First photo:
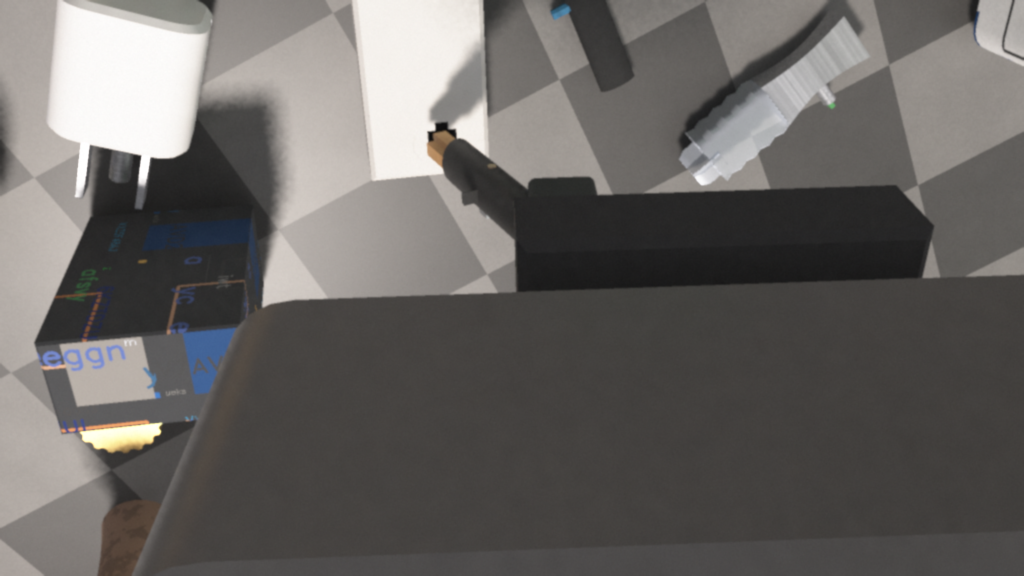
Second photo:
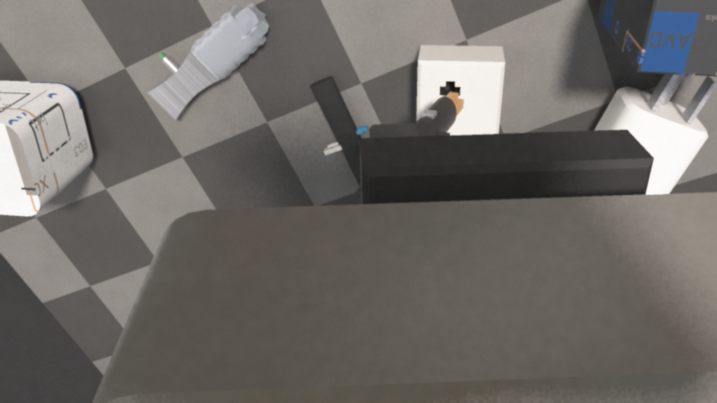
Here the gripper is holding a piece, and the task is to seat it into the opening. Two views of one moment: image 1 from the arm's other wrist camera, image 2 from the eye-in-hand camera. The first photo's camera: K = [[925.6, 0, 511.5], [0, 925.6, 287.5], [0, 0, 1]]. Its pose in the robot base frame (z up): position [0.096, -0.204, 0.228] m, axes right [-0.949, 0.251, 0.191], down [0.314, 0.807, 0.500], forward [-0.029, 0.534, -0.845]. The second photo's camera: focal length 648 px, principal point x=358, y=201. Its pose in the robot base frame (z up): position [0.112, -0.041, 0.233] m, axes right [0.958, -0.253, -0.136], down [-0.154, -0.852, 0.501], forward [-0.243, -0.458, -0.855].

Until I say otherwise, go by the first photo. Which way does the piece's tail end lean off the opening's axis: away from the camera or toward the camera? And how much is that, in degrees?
away, 5°
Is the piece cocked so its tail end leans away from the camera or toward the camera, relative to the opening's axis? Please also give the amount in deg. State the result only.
away, 5°
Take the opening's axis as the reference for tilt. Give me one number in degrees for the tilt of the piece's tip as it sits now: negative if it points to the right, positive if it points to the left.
+16°
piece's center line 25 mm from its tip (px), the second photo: x=430, y=129
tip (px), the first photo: x=439, y=145
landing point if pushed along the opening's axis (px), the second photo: x=454, y=93
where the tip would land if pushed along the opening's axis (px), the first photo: x=435, y=133
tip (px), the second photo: x=454, y=101
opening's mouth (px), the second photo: x=450, y=91
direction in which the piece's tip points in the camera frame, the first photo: [-0.46, -0.46, 0.76]
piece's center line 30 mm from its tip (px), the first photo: x=497, y=194
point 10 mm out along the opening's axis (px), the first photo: x=447, y=151
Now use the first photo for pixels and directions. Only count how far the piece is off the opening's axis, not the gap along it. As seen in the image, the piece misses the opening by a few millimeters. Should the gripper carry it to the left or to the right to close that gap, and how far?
To the right, 1.2 mm
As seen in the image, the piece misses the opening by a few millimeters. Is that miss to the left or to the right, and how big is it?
To the left, 1.2 mm
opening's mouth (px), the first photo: x=442, y=136
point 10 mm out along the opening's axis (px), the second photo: x=449, y=101
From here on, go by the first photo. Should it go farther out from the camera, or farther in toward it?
Farther out from the camera, 1.2 mm.
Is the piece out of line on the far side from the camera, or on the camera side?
On the camera side, 1.2 mm.
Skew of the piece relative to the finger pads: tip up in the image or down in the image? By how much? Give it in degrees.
up, 1°
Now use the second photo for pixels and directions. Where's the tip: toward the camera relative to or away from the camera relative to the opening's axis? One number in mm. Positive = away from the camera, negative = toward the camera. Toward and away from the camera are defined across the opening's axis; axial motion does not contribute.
0.9
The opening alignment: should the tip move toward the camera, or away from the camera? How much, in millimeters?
toward, 0.9 mm
